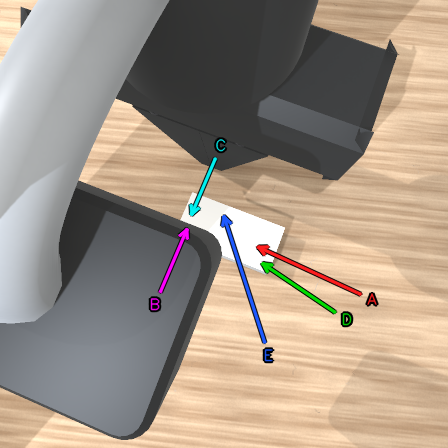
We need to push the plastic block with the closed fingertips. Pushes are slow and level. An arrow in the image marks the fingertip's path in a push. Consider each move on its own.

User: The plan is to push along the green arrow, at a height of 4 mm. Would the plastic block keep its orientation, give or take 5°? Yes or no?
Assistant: Yes

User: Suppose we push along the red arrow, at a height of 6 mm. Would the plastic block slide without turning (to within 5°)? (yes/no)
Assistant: yes

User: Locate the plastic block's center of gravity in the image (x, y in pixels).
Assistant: (229, 233)
